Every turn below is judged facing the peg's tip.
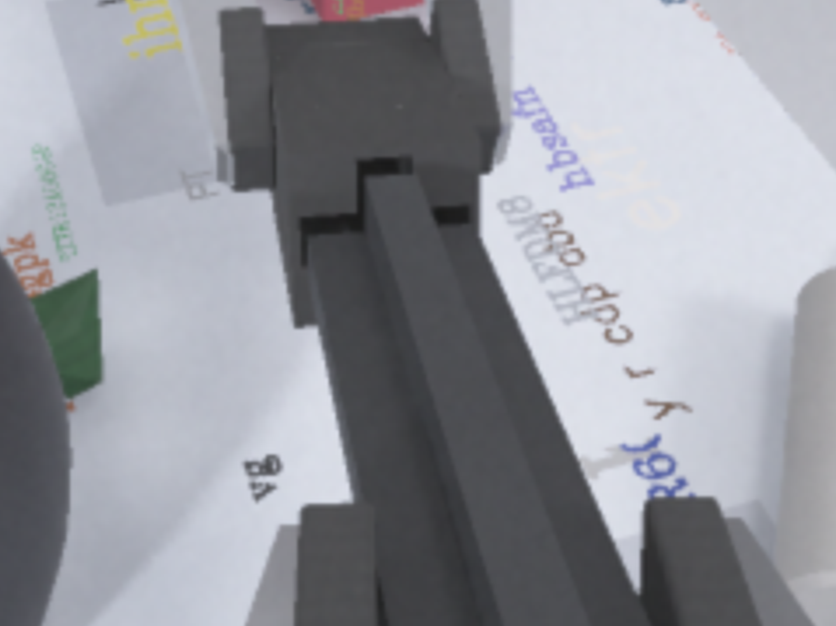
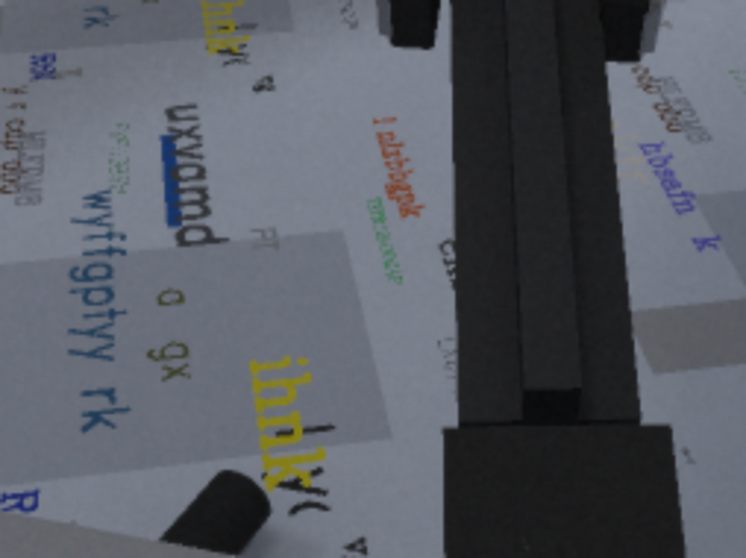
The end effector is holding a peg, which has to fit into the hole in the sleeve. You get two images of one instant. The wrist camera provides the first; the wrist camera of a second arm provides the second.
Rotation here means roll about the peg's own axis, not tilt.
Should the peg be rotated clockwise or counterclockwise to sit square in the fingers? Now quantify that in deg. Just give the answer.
0°
